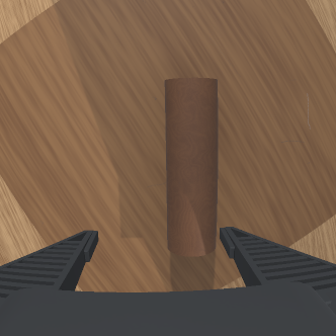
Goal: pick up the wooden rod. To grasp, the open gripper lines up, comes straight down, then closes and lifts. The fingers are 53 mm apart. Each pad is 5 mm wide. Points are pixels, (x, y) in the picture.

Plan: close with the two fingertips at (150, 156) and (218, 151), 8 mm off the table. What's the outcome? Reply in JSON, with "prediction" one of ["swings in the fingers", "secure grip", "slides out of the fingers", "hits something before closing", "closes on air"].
{"prediction": "secure grip"}
